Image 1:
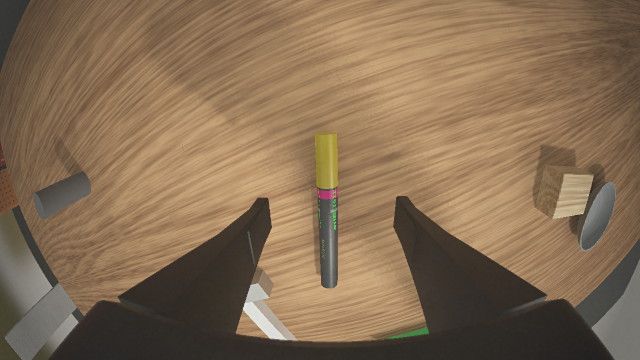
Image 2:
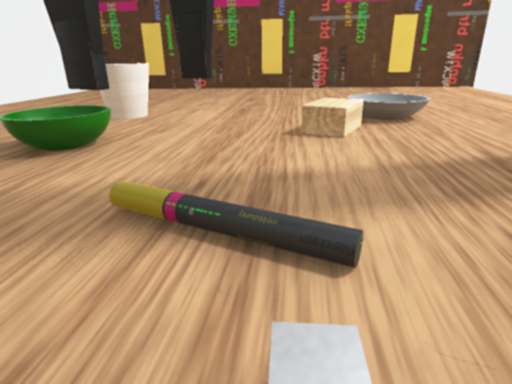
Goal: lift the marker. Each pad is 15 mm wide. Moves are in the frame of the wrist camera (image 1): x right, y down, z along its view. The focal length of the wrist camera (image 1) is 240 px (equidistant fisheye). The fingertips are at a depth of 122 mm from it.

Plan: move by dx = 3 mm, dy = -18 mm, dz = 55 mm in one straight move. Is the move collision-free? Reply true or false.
true
